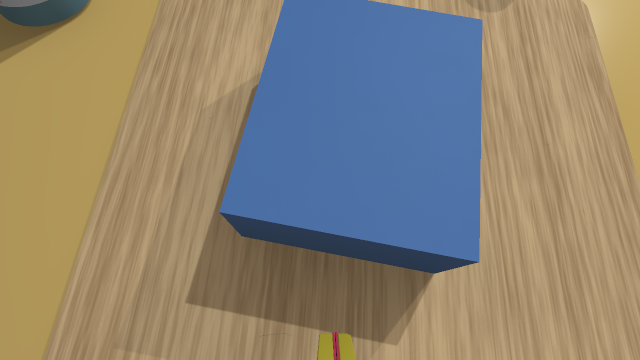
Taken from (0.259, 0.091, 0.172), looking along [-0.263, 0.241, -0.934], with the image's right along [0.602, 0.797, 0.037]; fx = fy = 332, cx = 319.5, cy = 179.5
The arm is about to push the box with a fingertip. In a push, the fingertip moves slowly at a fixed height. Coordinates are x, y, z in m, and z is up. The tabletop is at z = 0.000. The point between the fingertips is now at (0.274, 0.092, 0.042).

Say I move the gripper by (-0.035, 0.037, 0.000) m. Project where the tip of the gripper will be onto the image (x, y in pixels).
(353, 203)

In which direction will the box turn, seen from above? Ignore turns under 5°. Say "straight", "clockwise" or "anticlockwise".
straight
